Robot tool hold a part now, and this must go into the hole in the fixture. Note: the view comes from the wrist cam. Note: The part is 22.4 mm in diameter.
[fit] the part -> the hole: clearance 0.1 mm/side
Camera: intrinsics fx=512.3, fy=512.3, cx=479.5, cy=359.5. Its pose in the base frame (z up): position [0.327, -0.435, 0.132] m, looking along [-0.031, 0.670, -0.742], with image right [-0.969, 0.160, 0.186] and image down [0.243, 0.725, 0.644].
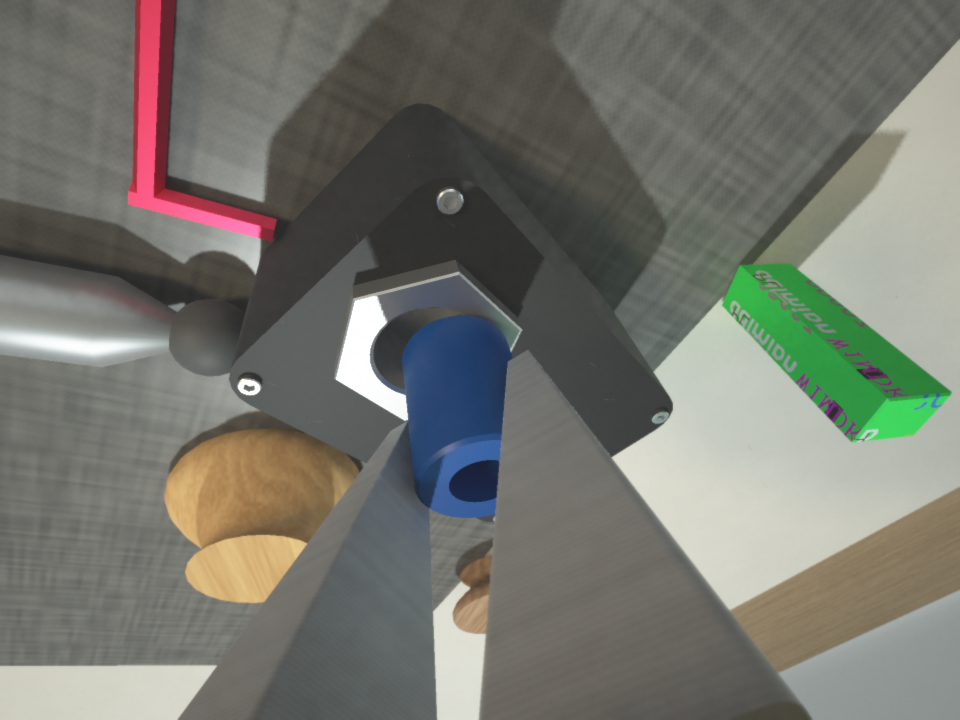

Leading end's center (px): (456, 358)
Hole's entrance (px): (429, 355)
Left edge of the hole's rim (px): (375, 366)
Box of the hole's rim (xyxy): [373, 310, 482, 394]
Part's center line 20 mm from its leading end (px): (472, 432)
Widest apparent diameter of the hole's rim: 109 px
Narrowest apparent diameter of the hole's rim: 83 px
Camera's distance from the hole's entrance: 10.7 cm
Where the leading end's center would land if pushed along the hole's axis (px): (455, 354)
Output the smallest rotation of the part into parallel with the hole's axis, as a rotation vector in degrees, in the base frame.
[1, -1, 0]
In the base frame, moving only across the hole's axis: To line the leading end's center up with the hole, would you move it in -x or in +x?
+x
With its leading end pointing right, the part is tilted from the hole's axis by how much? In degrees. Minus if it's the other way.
0.5
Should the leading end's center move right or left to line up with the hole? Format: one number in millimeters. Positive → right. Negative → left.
-5.4
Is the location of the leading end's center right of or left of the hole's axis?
Right
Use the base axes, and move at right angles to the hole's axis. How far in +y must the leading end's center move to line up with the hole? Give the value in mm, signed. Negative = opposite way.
-1.6
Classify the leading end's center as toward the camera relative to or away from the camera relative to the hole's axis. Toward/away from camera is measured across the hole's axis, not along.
Away
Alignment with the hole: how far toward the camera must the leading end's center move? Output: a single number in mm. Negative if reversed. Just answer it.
1.3
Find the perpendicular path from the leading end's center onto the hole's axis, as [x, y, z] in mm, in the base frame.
[5.3, -1.6, 0.0]
